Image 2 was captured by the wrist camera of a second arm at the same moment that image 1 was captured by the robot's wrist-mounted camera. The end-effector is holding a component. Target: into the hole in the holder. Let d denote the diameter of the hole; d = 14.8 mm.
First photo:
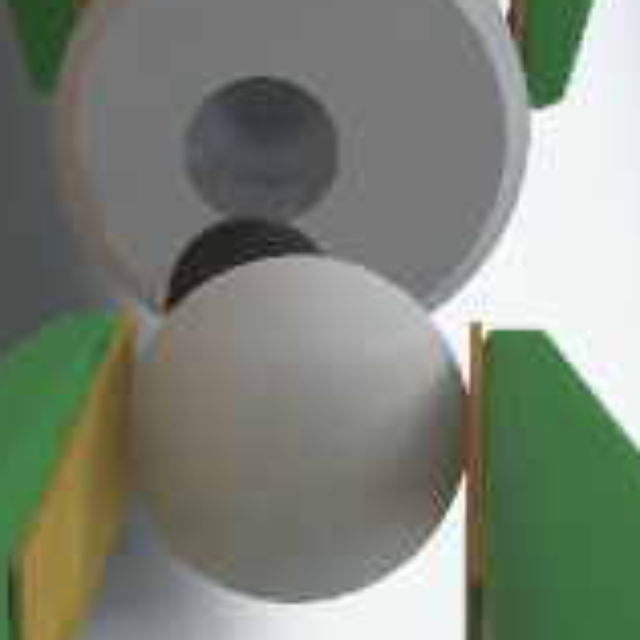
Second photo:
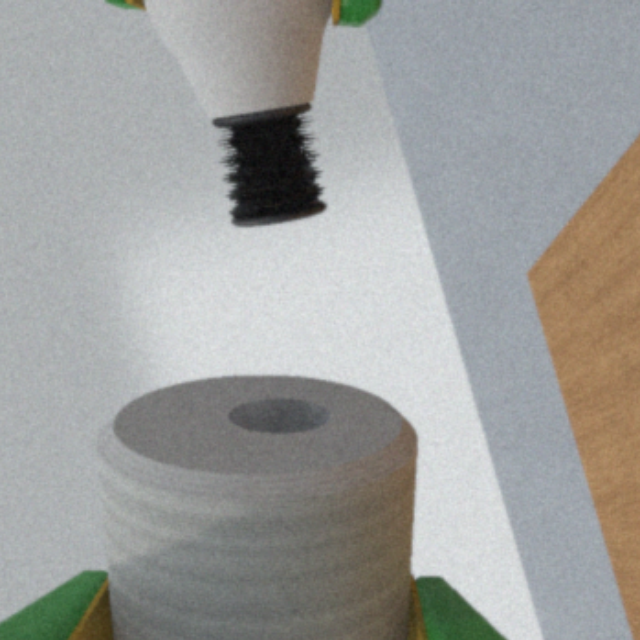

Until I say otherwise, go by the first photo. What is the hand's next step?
Tilt the component's back end 10 degrees to the left, pivoting on its leading end. Shift the component 0.8 mm to the left and 4.9 mm toward the viewer. Then slide it straight in.
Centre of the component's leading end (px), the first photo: [248, 289]
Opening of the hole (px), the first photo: [261, 151]
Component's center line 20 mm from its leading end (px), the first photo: [280, 378]
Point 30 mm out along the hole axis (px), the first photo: [245, 243]
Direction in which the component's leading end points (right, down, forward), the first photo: [-0.23, -0.26, 0.94]
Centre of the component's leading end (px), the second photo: [279, 217]
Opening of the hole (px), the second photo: [279, 415]
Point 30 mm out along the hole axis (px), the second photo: [278, 200]
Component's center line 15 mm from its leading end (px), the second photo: [259, 101]
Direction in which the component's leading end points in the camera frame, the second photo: [0.15, 0.91, 0.39]
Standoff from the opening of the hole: 27.1 mm
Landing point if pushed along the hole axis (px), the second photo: [281, 403]
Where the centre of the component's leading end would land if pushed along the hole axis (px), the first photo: [262, 201]
